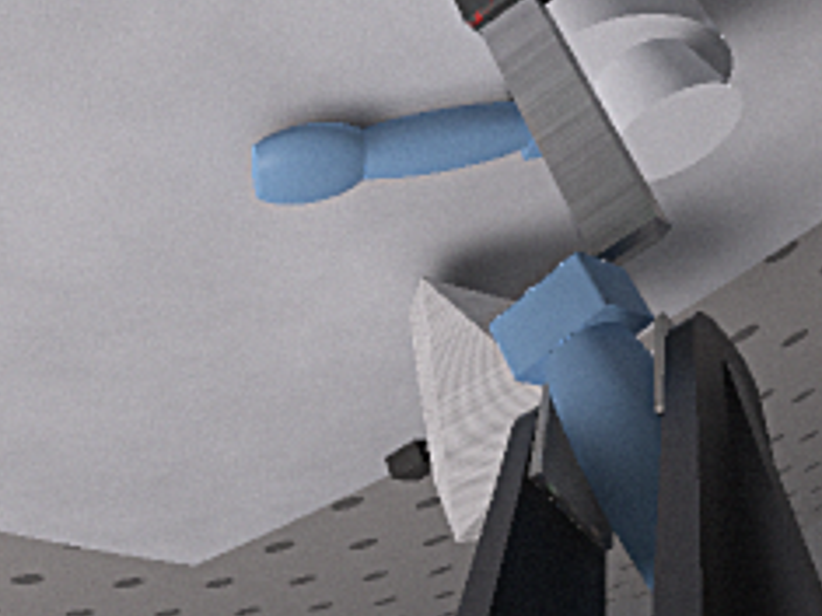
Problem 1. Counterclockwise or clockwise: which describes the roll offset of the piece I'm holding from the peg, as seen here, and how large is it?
Counterclockwise, 7°.

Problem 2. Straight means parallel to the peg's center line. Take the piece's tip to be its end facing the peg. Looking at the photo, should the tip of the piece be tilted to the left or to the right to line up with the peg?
To the right.

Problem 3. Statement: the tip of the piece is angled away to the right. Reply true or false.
false

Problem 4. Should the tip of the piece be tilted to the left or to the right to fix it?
The tip should be tilted to the right.

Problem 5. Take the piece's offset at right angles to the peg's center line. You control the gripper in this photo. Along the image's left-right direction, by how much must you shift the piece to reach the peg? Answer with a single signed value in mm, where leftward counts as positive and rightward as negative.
-11.2 mm

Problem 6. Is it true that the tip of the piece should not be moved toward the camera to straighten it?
No
